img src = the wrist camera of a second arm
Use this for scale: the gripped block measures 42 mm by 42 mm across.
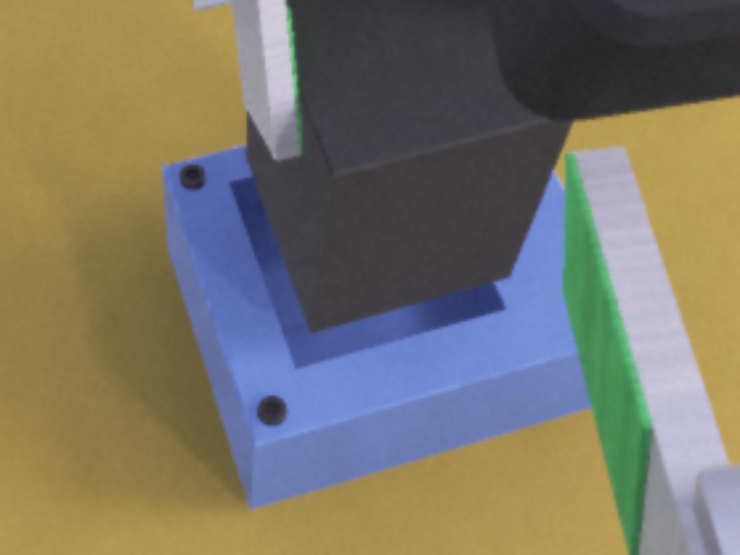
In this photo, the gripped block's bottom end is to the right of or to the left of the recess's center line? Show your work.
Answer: Bottom at [373, 217], recess at [363, 243]
Gap along the axis ≈ 10.3 mm
Pushed straight in, it lands at [369, 241]
Its miss has a component of 5.2 px to the right
Scale that way ≈ 4.75 px/mm
Offset = 5.2 / 4.75 = 1.1 mm
=> Right
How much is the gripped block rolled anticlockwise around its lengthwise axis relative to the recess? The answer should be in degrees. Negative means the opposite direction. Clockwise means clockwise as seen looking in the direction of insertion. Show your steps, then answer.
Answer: Across its bottom, its midline runs from [279, 242] to [465, 192]
Matched to the recess, that would run from [279, 242] to [465, 192]
So it's rolled about 0°
=> 0
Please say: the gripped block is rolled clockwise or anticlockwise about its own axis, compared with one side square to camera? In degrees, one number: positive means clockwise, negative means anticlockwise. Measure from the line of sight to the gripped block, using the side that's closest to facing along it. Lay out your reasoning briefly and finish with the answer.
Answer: Across its bottom, its midline runs from [279, 242] to [465, 192]
Square to the camera, that would run from [276, 196] to [472, 237]
So it's rolled about 30° anticlockwise
=> -30
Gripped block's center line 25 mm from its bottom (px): [386, 152]
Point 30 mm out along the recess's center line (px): [377, 168]
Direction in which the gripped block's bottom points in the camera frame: [0.00, 0.55, 0.83]
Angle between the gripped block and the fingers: 23°
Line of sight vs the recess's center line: 29°
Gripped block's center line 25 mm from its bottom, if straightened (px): [386, 151]
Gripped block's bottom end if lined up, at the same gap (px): [367, 219]
